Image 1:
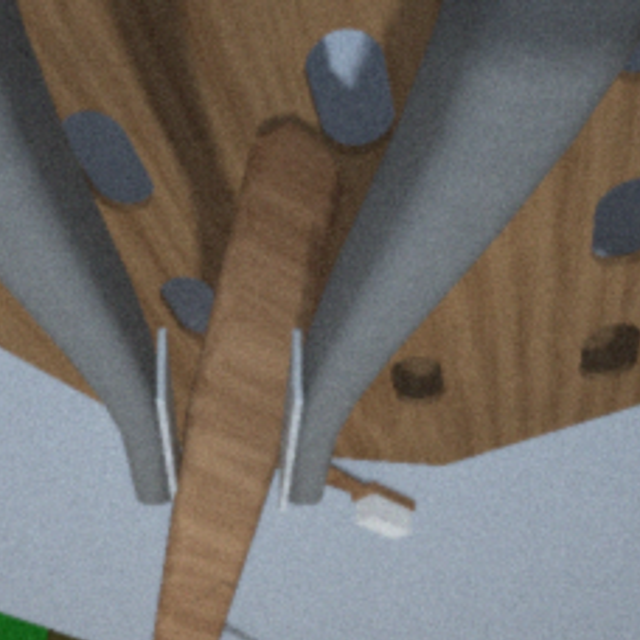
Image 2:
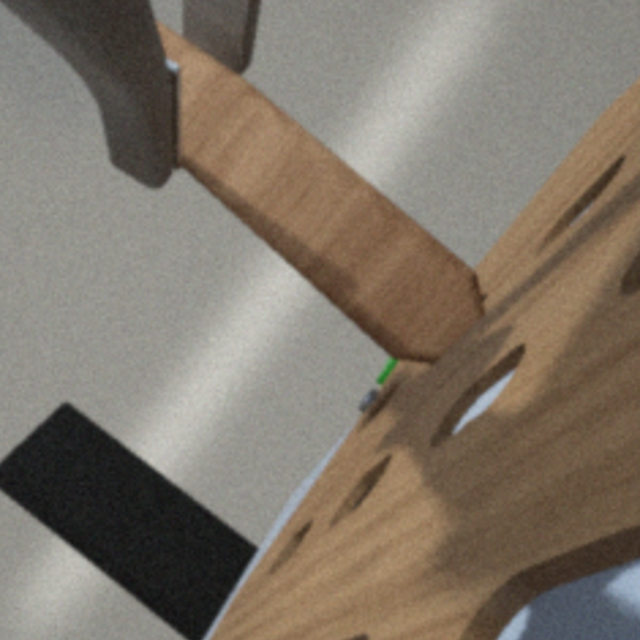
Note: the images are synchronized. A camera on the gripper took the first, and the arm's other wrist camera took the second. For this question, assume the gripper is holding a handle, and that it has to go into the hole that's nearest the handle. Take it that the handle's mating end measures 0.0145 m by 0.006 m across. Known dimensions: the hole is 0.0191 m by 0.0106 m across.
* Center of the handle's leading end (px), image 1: (303, 143)
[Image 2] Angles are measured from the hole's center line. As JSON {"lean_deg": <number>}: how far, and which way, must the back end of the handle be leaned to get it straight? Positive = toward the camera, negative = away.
{"lean_deg": 8}
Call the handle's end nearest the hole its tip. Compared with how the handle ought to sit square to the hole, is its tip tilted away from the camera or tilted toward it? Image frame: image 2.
Toward it
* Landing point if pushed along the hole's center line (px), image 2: (492, 361)
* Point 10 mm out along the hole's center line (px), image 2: (401, 347)
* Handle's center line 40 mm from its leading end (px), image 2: (228, 137)
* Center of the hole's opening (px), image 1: (350, 97)
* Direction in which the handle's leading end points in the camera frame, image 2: [0.69, 0.68, -0.27]
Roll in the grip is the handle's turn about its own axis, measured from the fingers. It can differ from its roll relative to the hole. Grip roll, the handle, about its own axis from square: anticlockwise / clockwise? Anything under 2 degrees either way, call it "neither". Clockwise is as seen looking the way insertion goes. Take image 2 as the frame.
Clockwise
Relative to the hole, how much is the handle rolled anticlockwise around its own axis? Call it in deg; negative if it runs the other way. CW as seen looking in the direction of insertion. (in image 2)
43
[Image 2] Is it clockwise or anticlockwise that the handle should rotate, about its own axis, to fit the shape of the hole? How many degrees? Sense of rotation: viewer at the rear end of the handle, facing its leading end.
Clockwise, 43 degrees
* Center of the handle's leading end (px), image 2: (459, 339)
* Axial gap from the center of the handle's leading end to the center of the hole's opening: 4.7 mm
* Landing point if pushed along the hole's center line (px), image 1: (305, 115)
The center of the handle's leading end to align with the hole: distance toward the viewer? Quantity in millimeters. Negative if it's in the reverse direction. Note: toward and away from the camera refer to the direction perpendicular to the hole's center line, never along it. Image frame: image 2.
4.9
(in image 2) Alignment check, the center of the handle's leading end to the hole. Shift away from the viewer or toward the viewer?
Toward
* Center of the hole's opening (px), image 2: (475, 398)
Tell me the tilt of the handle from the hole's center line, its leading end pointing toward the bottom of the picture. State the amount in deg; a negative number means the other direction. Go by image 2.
7
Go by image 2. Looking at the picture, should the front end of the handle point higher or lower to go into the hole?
higher
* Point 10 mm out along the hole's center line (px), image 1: (348, 159)
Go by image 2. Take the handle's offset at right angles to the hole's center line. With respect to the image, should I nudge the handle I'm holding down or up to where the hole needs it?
down
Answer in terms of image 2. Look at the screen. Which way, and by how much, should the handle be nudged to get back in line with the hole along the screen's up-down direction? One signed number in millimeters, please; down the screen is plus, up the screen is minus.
+4.7 mm
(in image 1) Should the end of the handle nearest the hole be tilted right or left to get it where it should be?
left
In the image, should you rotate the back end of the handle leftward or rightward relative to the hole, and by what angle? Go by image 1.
Rightward, 10°
